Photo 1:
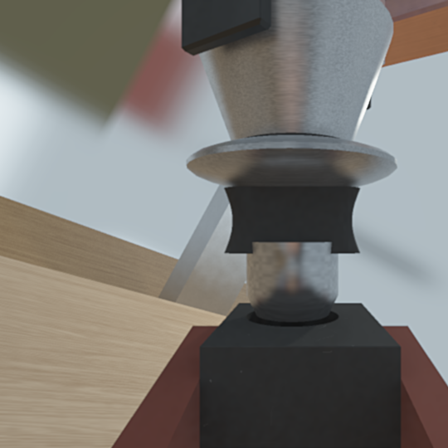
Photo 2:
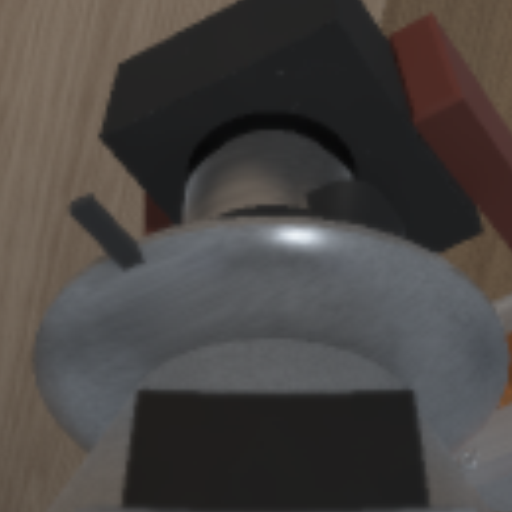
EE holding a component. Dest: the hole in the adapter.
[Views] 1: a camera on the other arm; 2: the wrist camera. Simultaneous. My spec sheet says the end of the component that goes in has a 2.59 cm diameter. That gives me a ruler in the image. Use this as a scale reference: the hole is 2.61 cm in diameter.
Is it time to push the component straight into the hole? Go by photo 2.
Yes. It's lined up and straight, so push it straight in.
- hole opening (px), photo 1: (292, 315)
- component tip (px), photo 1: (292, 313)
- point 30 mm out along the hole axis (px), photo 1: (292, 209)
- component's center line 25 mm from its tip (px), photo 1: (292, 224)
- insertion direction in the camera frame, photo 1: [0.00, 1.00, 0.01]
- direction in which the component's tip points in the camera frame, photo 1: [0.00, 1.00, 0.01]
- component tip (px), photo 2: (271, 182)
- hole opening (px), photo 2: (272, 179)
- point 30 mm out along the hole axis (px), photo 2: (271, 323)
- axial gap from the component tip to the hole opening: 0.6 mm
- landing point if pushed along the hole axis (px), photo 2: (272, 179)
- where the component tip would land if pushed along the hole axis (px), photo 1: (292, 315)
